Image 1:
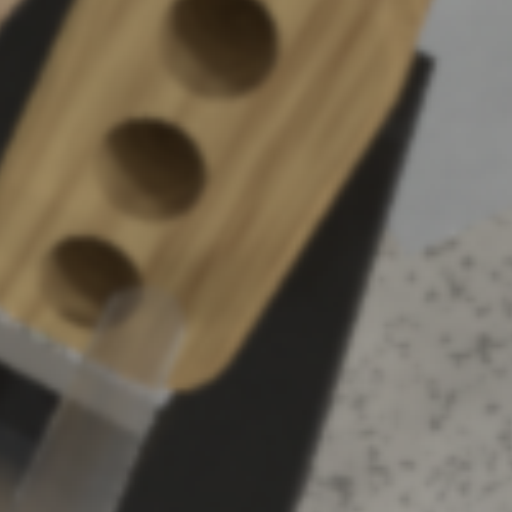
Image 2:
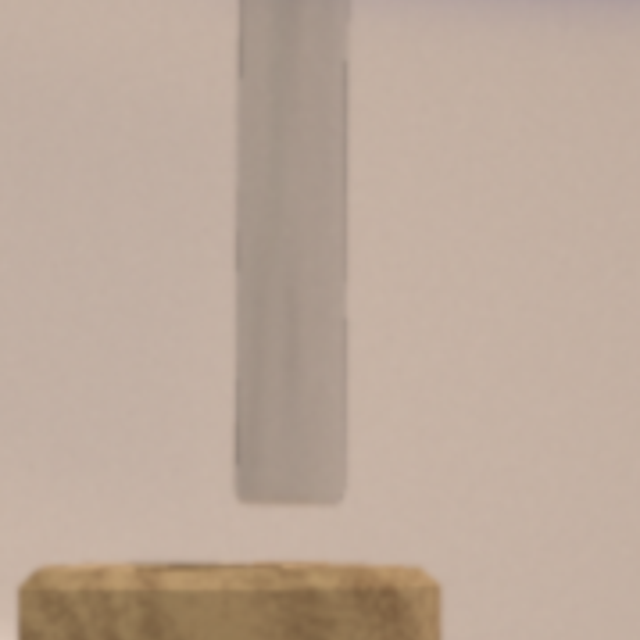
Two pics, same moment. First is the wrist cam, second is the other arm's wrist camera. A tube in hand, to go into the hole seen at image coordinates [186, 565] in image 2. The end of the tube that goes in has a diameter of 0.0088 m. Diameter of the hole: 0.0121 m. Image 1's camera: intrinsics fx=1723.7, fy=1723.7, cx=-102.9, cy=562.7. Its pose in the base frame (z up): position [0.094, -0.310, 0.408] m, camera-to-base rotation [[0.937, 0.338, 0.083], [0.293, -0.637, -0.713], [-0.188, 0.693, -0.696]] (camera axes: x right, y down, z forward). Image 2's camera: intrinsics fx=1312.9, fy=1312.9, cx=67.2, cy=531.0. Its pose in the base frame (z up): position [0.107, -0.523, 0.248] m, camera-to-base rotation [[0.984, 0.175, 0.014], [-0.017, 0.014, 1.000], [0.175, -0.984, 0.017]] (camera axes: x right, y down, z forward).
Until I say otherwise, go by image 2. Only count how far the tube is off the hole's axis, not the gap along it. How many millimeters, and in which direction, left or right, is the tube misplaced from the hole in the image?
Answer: 8.7 mm, right

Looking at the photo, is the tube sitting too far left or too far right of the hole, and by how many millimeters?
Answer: Too far right, 8.7 mm

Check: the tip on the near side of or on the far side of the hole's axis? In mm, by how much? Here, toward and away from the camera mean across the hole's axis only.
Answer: Near side, 12.0 mm

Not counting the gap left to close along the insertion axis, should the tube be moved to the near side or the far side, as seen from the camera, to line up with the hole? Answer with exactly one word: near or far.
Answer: far
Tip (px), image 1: [147, 318]
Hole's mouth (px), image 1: [149, 170]
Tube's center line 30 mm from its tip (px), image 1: [74, 481]
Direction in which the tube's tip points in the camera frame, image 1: [0.33, -0.62, 0.71]
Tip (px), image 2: [289, 504]
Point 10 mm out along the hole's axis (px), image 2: [185, 455]
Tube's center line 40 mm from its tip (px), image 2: [293, 13]
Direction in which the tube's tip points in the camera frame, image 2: [-0.01, 1.00, -0.03]
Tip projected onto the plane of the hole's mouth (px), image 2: [290, 566]
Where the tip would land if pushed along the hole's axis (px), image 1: [158, 294]

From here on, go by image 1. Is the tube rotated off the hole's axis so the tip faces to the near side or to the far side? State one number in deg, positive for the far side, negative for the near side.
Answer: 1

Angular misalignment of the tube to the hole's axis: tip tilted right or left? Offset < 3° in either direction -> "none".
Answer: none
